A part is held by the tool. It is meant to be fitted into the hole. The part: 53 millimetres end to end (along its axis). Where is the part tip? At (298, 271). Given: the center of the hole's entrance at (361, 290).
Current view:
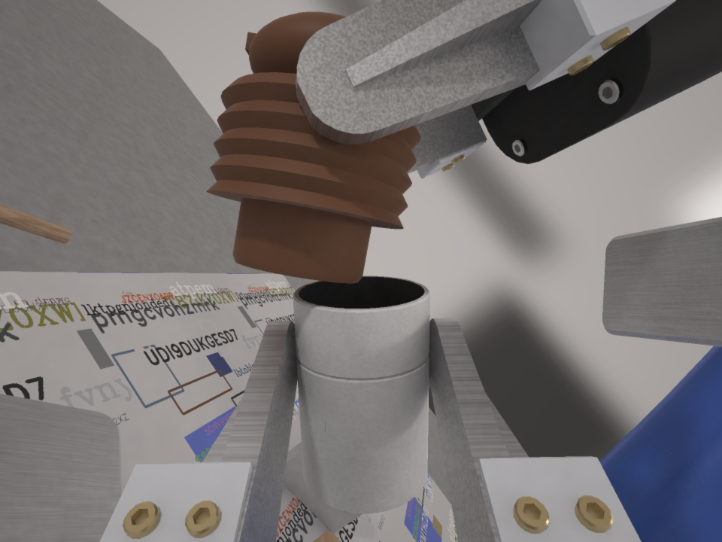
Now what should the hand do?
Swing the part's tail end 12° to the left and 7° toward the viewer, pivoting on its leading end. Move the part 15 mm to the right and 2 mm away from the viewer. Then push it straight in.
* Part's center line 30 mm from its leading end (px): (320, 139)
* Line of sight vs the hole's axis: 75°
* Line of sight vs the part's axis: 85°
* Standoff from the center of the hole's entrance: 6 mm
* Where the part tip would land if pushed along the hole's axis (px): (299, 294)
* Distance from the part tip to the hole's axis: 15 mm
